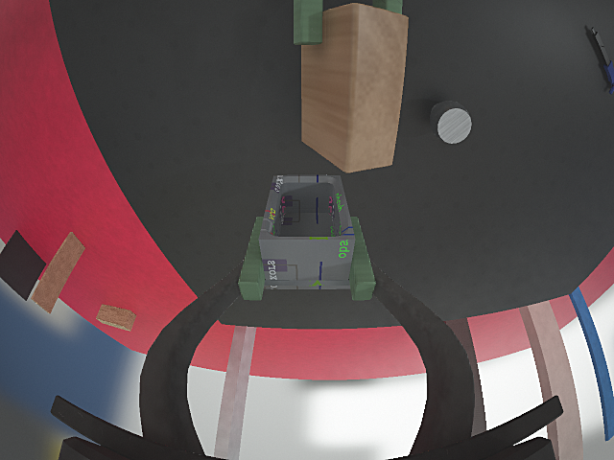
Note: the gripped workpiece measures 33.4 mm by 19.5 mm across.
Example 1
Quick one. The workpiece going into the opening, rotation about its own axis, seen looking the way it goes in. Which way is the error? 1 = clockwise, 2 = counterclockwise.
2
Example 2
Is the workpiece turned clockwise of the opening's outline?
No.
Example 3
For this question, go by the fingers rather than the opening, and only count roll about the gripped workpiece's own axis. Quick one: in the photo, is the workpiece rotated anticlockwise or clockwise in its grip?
It's rotated anticlockwise in its grip.
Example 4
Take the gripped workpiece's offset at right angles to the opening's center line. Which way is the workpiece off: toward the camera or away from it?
Away from the camera, 8.2 mm.
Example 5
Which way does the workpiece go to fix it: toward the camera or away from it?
Toward the camera, 8.2 mm.
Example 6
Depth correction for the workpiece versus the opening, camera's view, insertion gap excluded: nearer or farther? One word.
nearer
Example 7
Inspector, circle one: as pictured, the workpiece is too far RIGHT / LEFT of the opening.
Right
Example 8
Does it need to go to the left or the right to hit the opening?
left
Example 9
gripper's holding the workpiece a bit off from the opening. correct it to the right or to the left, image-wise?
to the left
